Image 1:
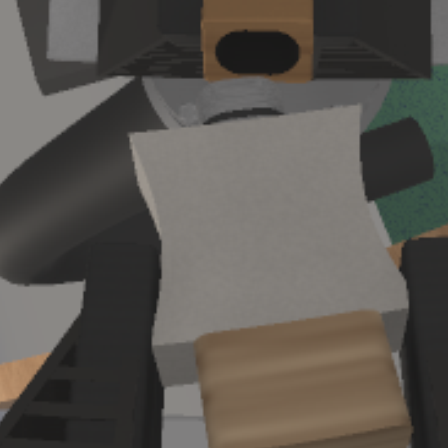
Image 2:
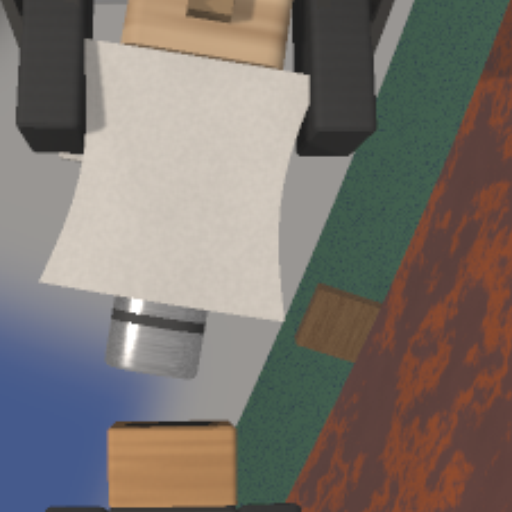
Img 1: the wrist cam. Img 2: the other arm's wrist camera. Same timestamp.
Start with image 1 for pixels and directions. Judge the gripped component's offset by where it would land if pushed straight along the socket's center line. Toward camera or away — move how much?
2.3 mm toward the camera.
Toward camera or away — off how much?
2.3 mm away from the camera.
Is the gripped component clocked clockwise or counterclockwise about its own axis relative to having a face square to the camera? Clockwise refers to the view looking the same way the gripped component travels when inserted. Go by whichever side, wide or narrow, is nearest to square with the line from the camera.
clockwise
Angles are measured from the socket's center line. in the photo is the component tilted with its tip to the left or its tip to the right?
left
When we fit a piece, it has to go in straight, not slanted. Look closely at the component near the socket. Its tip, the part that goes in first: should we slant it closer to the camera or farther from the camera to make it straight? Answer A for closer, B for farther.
B
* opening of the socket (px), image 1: (257, 53)
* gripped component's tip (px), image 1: (237, 96)
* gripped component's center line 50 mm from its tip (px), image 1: (299, 406)
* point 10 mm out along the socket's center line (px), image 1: (256, 97)
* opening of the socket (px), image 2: (171, 424)
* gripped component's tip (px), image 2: (150, 370)
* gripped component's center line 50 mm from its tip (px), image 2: (208, 14)
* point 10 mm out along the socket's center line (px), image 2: (170, 352)
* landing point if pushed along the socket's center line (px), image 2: (150, 425)
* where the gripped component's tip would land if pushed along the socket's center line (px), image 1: (239, 63)
